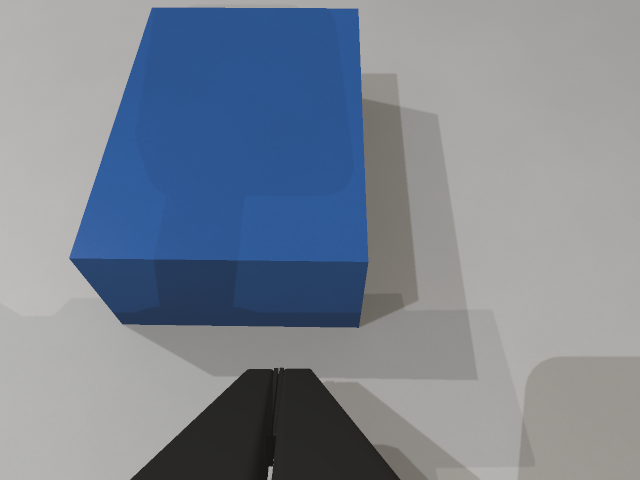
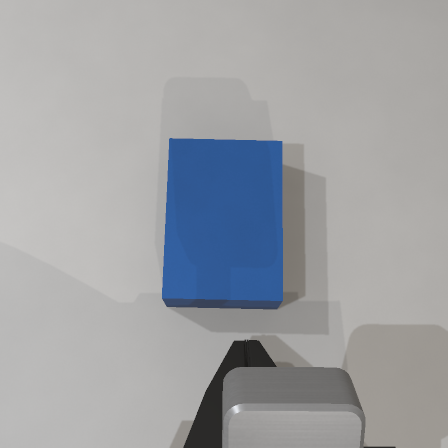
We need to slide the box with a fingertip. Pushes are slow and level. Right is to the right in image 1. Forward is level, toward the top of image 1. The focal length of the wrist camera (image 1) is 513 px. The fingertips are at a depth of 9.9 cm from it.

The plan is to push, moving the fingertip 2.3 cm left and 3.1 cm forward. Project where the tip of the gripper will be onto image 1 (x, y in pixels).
[183, 246]

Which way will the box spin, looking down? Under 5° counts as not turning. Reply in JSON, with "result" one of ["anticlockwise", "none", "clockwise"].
{"result": "clockwise"}

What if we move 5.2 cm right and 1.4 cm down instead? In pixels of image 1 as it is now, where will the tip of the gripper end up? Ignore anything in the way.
[527, 402]

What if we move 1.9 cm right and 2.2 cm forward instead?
[372, 280]

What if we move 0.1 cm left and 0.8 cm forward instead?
[275, 342]
